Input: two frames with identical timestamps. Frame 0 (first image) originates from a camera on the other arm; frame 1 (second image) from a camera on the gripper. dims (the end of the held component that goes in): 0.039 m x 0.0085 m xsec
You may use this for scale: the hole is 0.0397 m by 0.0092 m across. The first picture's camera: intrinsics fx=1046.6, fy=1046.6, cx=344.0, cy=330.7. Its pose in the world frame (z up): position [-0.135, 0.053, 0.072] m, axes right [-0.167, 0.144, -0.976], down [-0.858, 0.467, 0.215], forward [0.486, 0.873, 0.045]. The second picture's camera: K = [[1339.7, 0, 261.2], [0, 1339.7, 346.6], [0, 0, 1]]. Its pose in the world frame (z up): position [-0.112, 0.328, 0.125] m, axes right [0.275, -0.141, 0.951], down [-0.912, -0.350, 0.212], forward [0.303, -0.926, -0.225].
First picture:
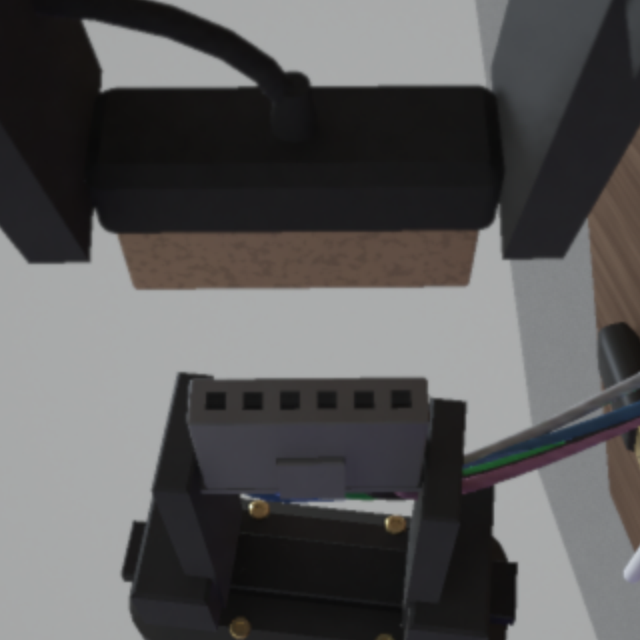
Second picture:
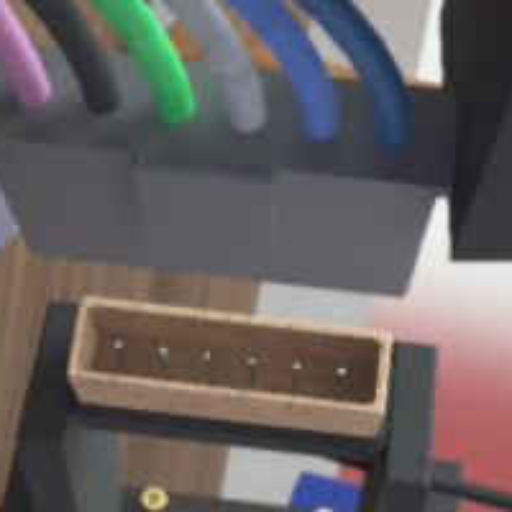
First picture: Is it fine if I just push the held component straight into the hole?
Yes. It's lined up and straight, so push it straight in.
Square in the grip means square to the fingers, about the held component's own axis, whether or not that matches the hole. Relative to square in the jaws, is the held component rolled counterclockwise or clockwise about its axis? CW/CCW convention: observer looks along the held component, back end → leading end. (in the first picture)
Clockwise
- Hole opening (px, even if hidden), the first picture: (301, 252)
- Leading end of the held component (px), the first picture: (308, 400)
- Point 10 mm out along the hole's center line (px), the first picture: (304, 294)
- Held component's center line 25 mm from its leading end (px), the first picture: (312, 462)
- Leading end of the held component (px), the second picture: (221, 239)
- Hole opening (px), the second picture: (229, 354)
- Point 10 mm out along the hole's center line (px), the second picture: (227, 331)
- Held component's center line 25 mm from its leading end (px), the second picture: (213, 130)
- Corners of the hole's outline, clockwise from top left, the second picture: (87, 304), (382, 339), (375, 405), (75, 370)
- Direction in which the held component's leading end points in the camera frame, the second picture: [0.00, 0.29, 0.96]
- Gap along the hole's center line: 41.5 mm
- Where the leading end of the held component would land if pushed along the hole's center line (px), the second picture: (231, 354)
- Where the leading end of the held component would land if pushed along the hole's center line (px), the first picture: (299, 252)
